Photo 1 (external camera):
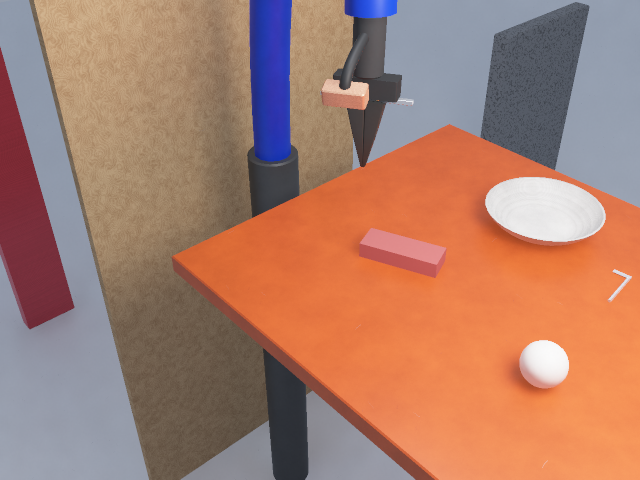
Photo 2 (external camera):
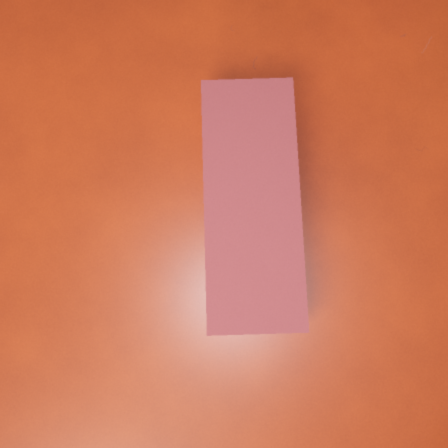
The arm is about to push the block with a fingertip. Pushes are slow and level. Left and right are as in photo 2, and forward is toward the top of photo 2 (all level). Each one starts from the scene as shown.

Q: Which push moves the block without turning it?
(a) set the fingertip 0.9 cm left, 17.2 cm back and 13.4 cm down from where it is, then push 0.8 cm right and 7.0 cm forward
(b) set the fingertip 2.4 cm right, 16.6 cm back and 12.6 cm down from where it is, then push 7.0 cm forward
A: (a)

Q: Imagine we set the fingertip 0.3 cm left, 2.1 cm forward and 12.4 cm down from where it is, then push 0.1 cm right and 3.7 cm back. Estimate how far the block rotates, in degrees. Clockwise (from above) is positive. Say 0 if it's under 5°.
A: 0

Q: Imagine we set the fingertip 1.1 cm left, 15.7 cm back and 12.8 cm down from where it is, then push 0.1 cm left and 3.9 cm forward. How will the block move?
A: It slides along with almost no turn.
